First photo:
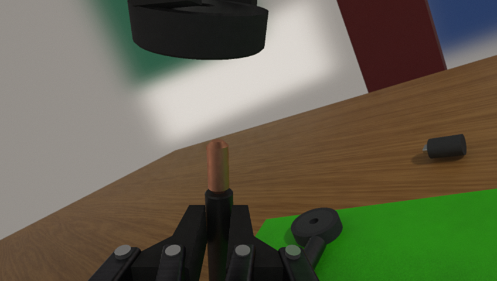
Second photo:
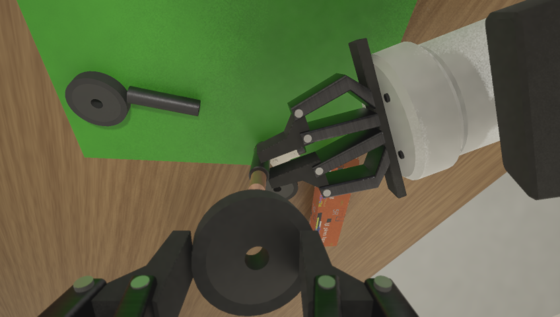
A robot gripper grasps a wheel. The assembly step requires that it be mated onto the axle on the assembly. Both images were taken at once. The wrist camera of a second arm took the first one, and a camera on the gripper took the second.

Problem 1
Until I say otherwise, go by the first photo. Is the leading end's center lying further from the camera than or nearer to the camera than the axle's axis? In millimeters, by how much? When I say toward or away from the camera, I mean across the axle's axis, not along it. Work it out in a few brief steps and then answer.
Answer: The first photo: leading end at (201, 42), axle at (217, 140)
The second photo: leading end at (251, 244), axle at (256, 193)
Let g be the gap along the axis, d the offset away from the first photo's camera, and s the offset to the right in the first photo
s ≈ -4.5 mm
In the first photo it looks 35.5 mm out along the axis: 0.96 g + 0.26 d + 0.01 s = 35.5
In the second photo it looks 1.4 mm across the axis (right is positive): -0.79 d - 0.61 s = 1.4
Solving: g = 36.6 mm, d = 1.7 mm
Answer: 1.7 mm further
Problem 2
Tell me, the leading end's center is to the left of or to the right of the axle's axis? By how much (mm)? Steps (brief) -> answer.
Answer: Leading end at (201, 42), axle at (217, 140)
Gap along the axis ≈ 36.3 mm
Pushed straight on, it lands at (205, 139)
Its miss has a component of 11.6 px to the left
Scale that way ≈ 2.56 px/mm
Offset = 11.6 / 2.56 = 4.5 mm
Answer: 4.5 mm left
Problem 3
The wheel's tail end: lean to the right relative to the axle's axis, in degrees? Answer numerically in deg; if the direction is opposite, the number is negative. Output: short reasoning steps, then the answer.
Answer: Leading end at (201, 42)
10 mm back along its center line: (201, 11)
If it were straight, that would be at (199, 11)
The difference has a component of 1.3 px to the right
At about 2.95 px/mm, that's 1.3 / 2.95 = 0.4 mm
Its tail end leans asin(0.4 / 10) = 2° that way, so its leading end points to the left
Answer: 2
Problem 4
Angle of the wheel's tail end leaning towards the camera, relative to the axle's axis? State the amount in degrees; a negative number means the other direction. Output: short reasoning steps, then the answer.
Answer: If it were straight, the wheel would be seen about 95° from end-on
It's seen about 77° from end-on
Its tail end leans 95 - 77 = 18° nearer to the camera, so its leading end points further from the camera
Answer: 18
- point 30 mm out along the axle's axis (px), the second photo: (251, 225)
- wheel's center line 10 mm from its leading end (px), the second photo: (256, 255)
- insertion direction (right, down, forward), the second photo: [0.00, -0.34, 0.94]
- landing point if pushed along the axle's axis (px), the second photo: (257, 201)
